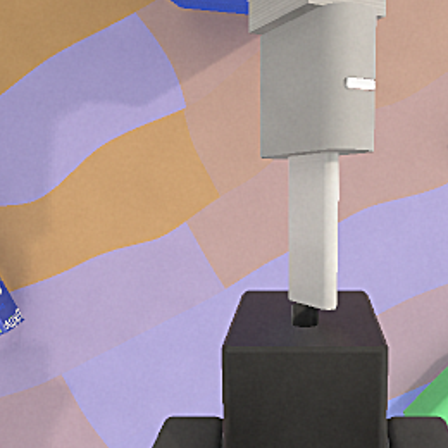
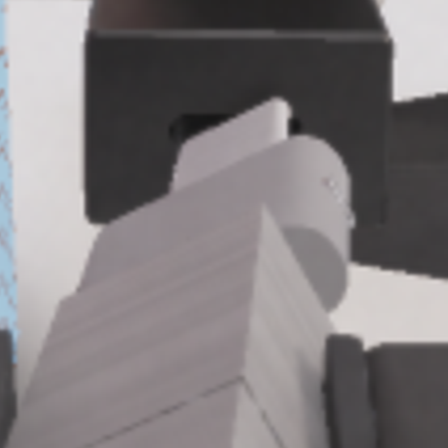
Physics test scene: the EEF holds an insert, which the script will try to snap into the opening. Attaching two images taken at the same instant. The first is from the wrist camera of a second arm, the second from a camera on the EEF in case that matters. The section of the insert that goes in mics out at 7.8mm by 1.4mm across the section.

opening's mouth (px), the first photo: [305, 313]
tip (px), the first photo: [311, 303]
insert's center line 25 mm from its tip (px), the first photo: [313, 36]
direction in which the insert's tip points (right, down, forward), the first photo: [-0.01, 1.00, 0.09]
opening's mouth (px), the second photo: [237, 132]
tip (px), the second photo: [234, 129]
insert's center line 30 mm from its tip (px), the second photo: [192, 359]
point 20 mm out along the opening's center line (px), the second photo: [250, 272]
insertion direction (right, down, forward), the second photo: [0.02, -0.23, 0.97]
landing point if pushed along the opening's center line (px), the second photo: [234, 124]
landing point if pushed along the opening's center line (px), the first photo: [311, 313]

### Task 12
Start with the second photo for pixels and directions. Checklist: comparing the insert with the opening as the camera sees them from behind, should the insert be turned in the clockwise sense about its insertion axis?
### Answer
Yes

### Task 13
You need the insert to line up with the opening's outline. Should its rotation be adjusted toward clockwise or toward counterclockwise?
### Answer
It should be adjusted toward clockwise.

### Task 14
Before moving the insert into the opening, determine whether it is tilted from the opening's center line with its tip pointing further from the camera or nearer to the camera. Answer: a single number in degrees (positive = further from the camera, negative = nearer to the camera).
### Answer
+1

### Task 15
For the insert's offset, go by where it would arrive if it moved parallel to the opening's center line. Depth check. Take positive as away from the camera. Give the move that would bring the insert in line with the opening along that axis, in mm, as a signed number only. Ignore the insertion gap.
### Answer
+1

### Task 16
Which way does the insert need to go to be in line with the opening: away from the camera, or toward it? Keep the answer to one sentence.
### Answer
It needs to go away from the camera.
